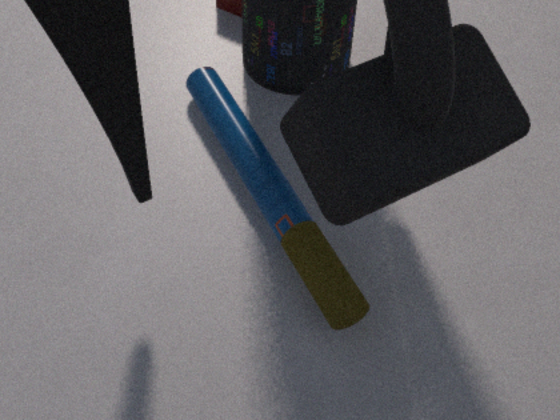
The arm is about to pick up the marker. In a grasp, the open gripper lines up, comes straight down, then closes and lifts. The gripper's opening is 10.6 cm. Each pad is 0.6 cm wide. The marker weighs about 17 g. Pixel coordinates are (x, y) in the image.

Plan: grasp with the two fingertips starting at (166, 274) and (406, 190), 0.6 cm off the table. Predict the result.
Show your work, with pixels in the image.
Way in: clear.
The fingers overlap it by 1.0 cm from their tips.
Width at the pads: 1.5 cm
Once gripped, the pads press on it head-on.
Weight: about 17 g
Center of mass: (266, 183), 2.5 cm horizontally from the middle of where it's gripped
The pads can hold that.
Answer: It's held firmly, and lifts cleanly.
